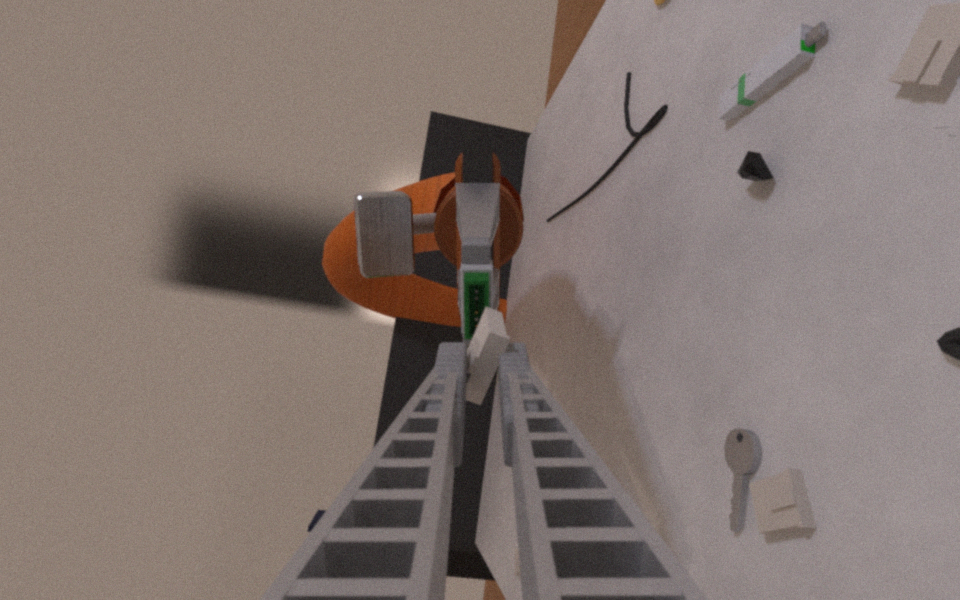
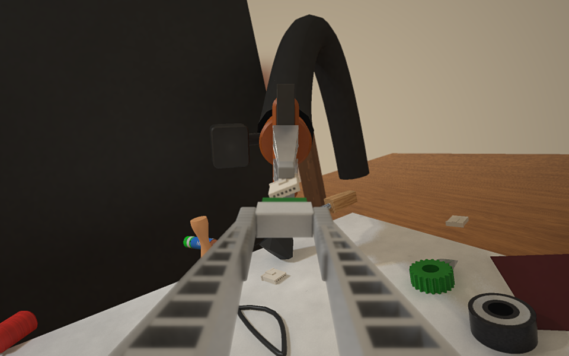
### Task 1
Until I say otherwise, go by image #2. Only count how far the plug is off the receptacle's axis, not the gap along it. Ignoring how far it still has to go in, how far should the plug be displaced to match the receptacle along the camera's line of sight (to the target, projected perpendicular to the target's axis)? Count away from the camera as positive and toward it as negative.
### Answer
-1.9 mm

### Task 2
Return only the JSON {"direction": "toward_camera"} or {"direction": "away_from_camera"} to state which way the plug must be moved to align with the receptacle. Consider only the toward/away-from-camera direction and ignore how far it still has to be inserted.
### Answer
{"direction": "toward_camera"}

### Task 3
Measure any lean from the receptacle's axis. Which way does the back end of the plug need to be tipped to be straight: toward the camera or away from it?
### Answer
The back end needs to be tipped toward the camera.

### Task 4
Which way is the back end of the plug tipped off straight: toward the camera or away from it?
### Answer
The back end is tipped away from the camera.
